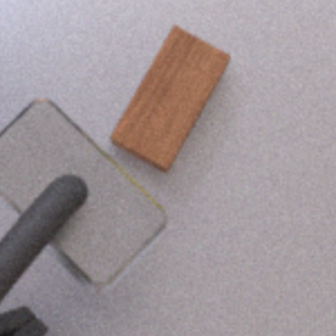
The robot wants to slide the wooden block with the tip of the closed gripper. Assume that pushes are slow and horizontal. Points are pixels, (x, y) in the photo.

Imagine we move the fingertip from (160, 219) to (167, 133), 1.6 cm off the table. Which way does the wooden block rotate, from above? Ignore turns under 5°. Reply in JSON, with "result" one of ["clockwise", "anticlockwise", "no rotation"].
{"result": "no rotation"}
